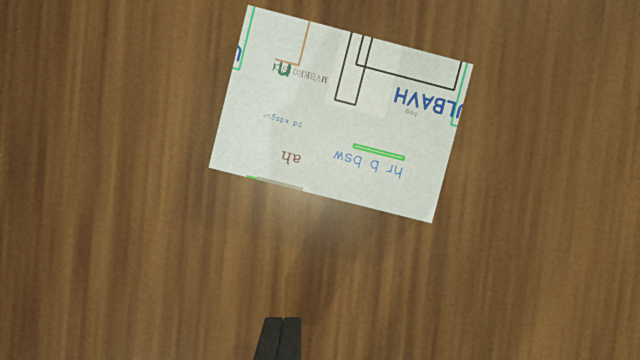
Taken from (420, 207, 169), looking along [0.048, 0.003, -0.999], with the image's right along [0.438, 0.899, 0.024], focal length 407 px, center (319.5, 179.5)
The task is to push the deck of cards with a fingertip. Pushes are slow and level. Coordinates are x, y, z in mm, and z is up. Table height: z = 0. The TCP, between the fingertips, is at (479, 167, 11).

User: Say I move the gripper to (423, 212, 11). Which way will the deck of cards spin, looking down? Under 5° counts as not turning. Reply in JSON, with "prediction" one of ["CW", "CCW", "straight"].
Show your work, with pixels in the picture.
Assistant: The push goes from (283, 342) to (325, 164).
In the picture, it goes mostly up.
The center of mass is at (339, 118).
The push's line passes through the center of mass.
Pushing up, through the center of mass, slides it with almost no turn.
Answer: {"prediction": "straight"}
